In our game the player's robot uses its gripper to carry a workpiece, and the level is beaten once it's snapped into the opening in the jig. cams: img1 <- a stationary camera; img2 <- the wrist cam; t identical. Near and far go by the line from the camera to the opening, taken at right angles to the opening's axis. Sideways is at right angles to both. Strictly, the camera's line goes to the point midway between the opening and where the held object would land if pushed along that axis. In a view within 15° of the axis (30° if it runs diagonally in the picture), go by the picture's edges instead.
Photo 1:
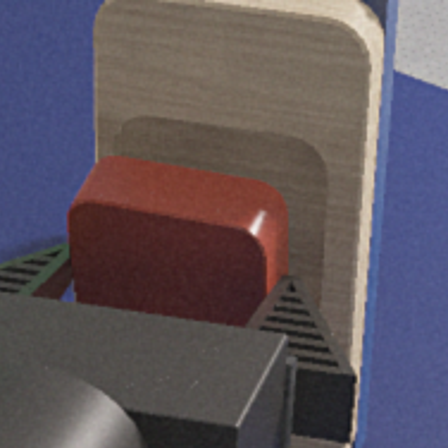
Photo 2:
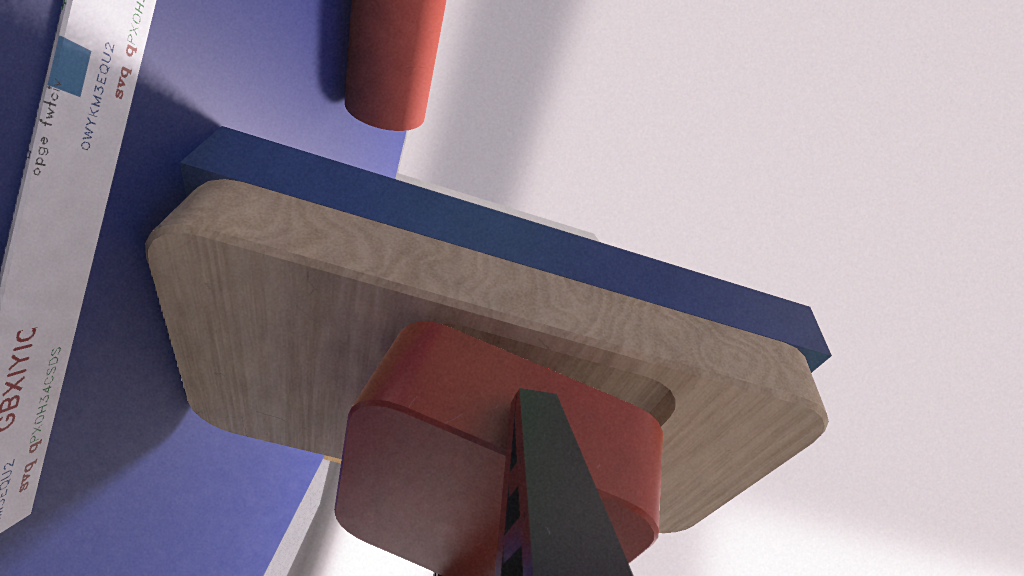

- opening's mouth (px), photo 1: (217, 227)
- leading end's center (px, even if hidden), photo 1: (191, 249)
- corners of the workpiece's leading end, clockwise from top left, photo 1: (92, 151), (286, 185), (287, 343), (105, 309)
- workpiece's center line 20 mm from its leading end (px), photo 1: (167, 296)
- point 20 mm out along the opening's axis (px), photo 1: (197, 262)
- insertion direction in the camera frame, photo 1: [0.28, -0.60, 0.75]
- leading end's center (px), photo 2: (501, 439)
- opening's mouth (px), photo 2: (515, 426)
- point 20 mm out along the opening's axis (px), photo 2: (505, 511)
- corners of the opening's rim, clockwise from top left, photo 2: (410, 311), (696, 390), (585, 504), (378, 454)
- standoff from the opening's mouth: 7.2 mm
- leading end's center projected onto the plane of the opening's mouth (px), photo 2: (505, 411)
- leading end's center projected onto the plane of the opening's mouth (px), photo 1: (199, 237)

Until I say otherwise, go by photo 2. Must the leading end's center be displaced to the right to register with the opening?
yes

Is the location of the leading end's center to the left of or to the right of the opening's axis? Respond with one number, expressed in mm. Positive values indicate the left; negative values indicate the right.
+2.7

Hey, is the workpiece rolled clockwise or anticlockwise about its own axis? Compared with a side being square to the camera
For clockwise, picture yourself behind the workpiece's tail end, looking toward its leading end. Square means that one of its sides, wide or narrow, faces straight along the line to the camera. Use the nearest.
clockwise

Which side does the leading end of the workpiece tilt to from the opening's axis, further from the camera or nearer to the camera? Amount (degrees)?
further, 4°

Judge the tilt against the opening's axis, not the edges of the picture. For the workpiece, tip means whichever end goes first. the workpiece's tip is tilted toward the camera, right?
no

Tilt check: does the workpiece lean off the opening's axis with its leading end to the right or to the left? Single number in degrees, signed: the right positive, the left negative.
+9

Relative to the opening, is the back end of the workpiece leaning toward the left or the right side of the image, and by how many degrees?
Toward the left side, 9 degrees

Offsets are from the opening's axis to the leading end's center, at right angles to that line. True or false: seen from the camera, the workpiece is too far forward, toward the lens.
True

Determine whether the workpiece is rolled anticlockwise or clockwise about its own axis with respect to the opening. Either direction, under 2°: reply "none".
none

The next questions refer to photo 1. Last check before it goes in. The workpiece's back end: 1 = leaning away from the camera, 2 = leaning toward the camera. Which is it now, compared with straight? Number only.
1

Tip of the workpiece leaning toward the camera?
Yes

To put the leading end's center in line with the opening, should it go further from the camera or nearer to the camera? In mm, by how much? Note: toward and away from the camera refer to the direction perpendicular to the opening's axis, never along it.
nearer, 5.7 mm

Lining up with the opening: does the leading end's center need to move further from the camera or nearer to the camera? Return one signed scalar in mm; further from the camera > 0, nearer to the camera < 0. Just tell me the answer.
-5.7
